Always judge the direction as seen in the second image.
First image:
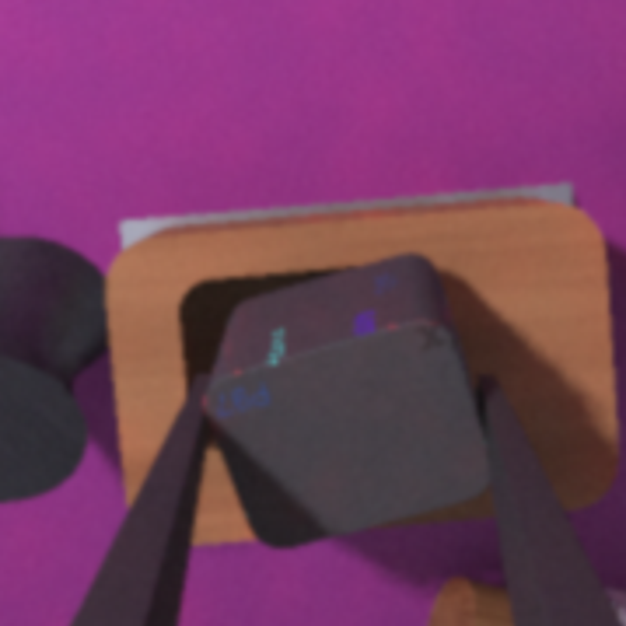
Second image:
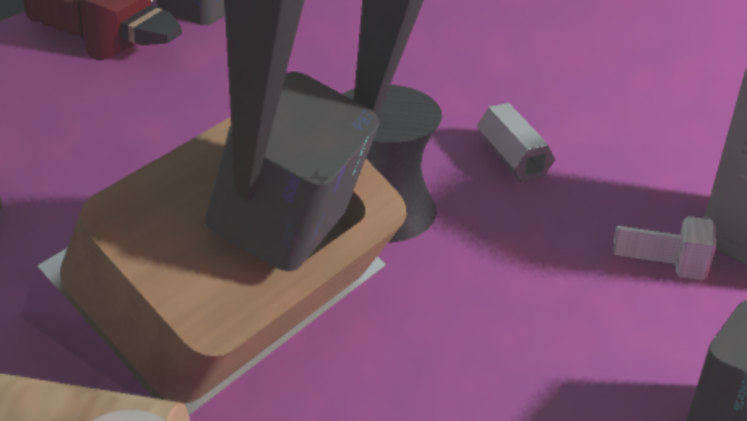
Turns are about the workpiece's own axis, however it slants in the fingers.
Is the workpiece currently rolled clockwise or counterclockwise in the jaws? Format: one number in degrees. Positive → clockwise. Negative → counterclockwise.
-18

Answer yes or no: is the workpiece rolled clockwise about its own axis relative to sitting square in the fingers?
no
